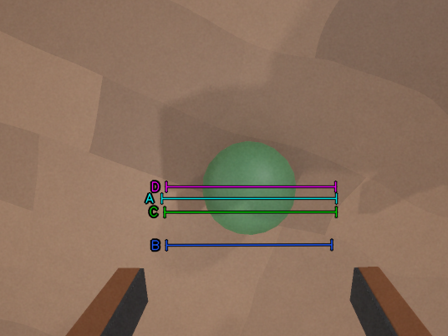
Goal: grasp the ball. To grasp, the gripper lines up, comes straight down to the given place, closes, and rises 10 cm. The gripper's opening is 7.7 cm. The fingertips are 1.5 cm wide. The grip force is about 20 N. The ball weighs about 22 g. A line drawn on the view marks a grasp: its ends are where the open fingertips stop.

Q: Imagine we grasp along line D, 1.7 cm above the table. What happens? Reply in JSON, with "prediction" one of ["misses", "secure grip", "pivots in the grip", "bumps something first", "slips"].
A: {"prediction": "secure grip"}
